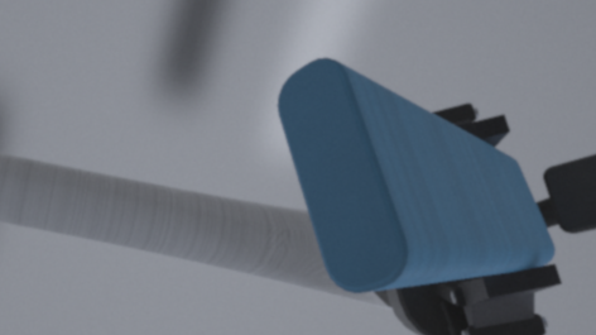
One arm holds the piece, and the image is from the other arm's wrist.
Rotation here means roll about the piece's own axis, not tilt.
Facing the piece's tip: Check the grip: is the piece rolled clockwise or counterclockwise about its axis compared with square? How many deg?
counterclockwise, 4°
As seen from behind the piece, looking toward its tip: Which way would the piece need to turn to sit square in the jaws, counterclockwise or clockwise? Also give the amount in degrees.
counterclockwise, 4°
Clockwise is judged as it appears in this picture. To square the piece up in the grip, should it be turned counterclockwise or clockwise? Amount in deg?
clockwise, 4°
